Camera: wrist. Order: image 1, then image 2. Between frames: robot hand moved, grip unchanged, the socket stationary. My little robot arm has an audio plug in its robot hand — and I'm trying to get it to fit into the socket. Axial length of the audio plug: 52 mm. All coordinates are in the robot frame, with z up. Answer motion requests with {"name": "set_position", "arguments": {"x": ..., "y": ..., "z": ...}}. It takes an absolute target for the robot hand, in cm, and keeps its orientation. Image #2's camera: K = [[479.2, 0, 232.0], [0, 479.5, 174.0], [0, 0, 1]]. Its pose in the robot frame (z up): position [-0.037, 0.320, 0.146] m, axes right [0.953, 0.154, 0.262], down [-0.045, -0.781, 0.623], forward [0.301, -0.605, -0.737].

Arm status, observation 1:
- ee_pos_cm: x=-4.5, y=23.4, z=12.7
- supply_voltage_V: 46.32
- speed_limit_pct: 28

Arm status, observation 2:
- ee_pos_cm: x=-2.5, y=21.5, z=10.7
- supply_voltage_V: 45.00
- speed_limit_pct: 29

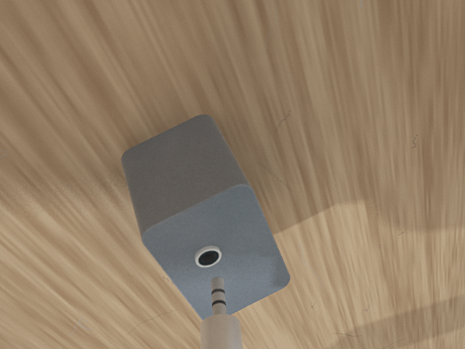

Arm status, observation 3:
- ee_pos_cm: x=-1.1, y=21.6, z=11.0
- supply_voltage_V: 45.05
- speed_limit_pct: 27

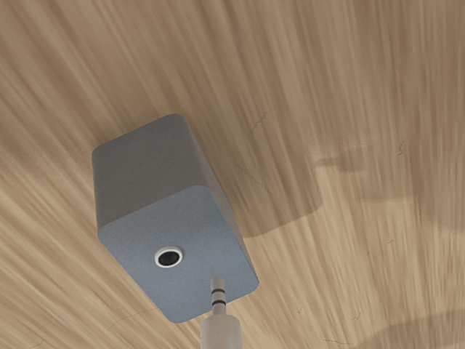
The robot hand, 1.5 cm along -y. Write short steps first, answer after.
Now at x=-1.1, y=21.6, z=11.0
Move by x=0.0, y=-1.5, z=0.0
x: -1.1 + 0.0 = -1.1
y: 21.6 - 1.5 = 20.1
z: 11.0 + 0.0 = 11.0
Final answer: {"name": "set_position", "arguments": {"x": -1.1, "y": 20.1, "z": 11.0}}
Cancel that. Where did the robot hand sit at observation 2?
x=-2.5, y=21.5, z=10.7
